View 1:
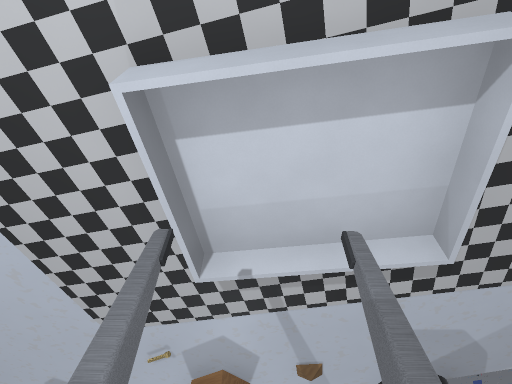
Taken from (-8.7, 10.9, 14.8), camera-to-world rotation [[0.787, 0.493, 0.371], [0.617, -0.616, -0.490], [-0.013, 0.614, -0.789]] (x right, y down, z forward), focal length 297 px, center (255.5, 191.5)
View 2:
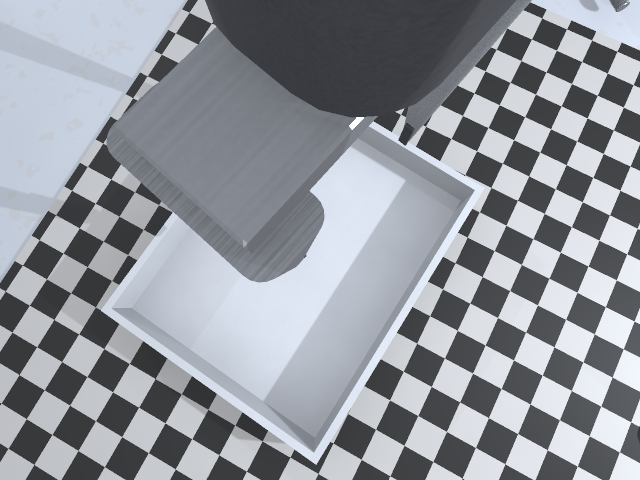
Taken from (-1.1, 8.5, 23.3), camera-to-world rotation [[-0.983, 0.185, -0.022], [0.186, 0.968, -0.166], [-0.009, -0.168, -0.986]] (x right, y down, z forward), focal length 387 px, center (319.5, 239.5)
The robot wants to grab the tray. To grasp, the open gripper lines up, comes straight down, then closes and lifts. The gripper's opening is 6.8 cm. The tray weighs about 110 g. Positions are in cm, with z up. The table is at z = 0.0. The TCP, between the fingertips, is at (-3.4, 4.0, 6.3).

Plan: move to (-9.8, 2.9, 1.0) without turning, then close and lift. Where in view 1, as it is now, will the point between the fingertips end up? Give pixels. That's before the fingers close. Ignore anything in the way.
(140, 108)

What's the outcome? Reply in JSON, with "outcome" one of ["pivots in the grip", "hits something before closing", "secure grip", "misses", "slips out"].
{"outcome": "secure grip"}

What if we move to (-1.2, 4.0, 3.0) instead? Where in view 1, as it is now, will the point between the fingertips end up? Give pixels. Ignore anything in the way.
(291, 205)

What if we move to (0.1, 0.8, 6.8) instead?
(273, 306)
